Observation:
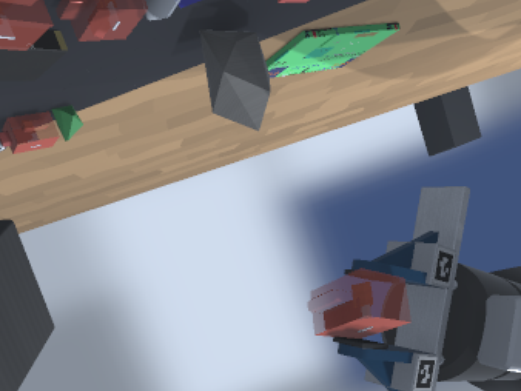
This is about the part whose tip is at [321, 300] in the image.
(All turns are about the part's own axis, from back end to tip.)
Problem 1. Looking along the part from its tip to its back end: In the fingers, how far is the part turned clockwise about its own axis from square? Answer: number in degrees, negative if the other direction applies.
-23
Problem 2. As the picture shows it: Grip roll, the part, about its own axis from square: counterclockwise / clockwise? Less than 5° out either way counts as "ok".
counterclockwise
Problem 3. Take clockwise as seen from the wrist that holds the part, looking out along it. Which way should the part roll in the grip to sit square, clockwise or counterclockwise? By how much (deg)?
23° counterclockwise
